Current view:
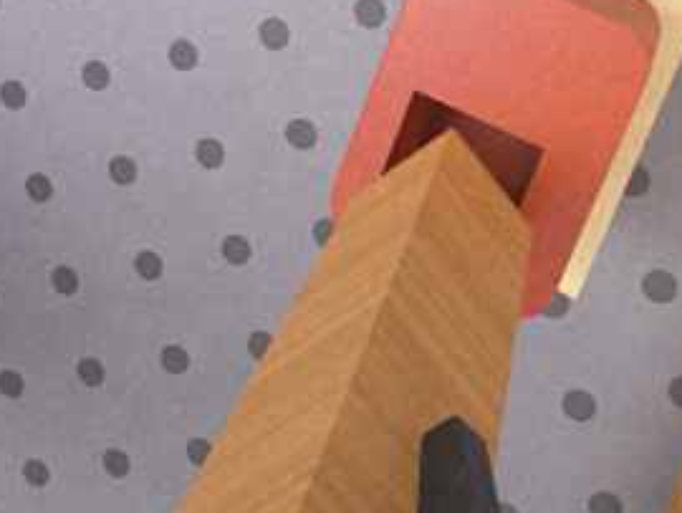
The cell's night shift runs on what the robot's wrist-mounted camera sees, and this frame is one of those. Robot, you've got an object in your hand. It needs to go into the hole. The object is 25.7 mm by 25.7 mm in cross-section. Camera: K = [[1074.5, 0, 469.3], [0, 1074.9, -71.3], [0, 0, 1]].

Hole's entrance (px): (453, 181)
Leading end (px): (441, 213)
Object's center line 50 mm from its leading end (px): (390, 359)
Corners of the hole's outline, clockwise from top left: (414, 89), (544, 149), (492, 273), (366, 212)
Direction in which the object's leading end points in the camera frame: [0.13, -0.18, 0.97]
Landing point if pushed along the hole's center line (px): (447, 205)
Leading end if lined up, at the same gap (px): (447, 188)
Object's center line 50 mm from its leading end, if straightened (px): (356, 332)
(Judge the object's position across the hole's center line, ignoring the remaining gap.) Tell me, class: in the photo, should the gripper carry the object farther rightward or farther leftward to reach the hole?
It should carry it farther rightward.
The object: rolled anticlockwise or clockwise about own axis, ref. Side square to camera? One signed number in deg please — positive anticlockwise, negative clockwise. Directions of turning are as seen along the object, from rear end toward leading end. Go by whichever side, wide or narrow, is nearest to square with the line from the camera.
-34
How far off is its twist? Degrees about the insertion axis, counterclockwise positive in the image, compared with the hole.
-32
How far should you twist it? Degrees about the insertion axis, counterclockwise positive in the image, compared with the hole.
+32
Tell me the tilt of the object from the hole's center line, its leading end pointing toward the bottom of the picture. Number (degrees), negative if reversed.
-4
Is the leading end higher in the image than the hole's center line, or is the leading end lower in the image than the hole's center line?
Lower
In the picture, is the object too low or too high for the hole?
It's too low in the picture.
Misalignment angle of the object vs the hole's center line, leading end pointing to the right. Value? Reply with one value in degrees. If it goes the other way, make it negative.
-6
